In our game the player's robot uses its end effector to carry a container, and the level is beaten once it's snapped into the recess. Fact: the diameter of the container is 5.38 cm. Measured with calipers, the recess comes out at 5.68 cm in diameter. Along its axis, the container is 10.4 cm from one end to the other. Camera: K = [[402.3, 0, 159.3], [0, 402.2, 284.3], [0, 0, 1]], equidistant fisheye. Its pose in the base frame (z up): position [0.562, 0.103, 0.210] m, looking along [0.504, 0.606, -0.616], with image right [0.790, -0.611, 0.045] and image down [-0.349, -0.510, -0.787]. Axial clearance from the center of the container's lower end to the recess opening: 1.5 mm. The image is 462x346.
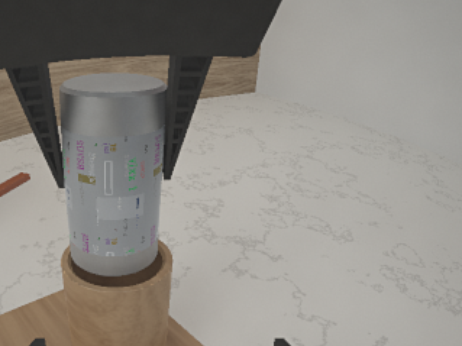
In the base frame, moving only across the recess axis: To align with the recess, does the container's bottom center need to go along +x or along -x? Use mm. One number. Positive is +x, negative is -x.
-0.8
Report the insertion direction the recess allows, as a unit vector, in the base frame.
[0.00, 0.00, -1.00]
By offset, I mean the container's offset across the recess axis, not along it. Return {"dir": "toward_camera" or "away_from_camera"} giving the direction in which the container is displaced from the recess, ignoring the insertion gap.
{"dir": "away_from_camera"}
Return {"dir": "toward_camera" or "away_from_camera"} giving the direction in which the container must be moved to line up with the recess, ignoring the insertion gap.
{"dir": "toward_camera"}
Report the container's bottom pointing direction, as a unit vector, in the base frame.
[0.02, 0.03, -1.00]
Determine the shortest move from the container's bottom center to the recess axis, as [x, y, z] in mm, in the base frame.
[-0.8, -4.2, 0.0]
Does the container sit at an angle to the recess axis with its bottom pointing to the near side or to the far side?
Far side
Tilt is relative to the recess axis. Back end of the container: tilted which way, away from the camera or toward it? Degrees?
Toward the camera, 2°
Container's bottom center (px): [114, 251]
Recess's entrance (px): [116, 256]
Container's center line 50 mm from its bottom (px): [113, 177]
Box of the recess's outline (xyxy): [70, 233, 162, 285]
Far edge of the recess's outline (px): [116, 233]
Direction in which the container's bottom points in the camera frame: [-0.05, 0.76, 0.65]
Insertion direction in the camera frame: [-0.05, 0.79, 0.62]
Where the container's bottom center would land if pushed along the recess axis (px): [114, 253]
